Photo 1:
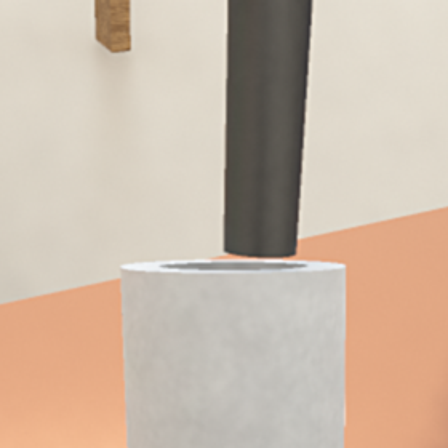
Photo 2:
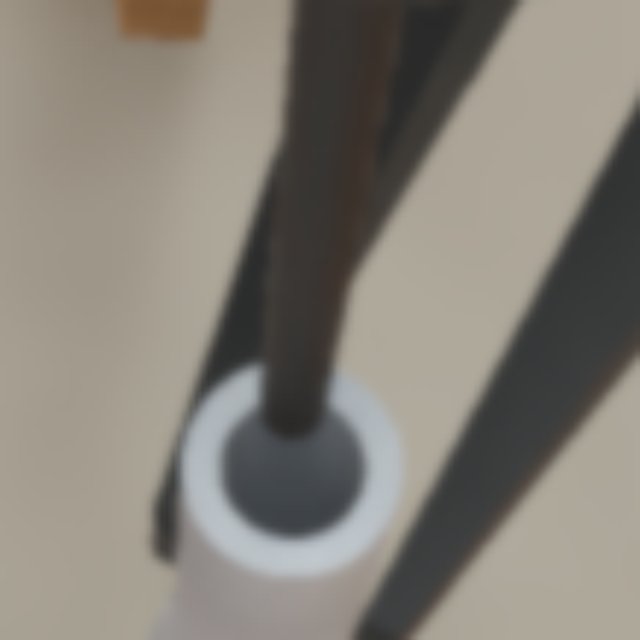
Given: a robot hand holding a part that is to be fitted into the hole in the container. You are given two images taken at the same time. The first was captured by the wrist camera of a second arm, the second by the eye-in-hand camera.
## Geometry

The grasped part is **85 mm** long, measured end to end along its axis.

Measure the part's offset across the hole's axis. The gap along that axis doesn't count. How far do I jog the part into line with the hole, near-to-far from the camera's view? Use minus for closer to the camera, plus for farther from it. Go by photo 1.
+4 mm

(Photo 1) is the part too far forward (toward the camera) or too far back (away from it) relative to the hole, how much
too far forward, 4 mm

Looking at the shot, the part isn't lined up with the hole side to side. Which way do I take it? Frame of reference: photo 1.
Left

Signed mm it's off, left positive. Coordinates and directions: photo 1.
-2 mm

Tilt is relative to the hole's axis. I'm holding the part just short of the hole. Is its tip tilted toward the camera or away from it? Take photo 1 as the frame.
Away from the camera.

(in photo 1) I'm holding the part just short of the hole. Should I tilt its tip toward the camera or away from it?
Toward the camera.

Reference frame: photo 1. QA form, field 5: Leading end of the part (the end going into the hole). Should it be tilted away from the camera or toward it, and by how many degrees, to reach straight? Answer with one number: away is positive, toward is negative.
-7°

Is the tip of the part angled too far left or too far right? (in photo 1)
Too far left

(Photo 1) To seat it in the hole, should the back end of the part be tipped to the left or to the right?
left

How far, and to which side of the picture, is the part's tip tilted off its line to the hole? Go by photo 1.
3° to the left
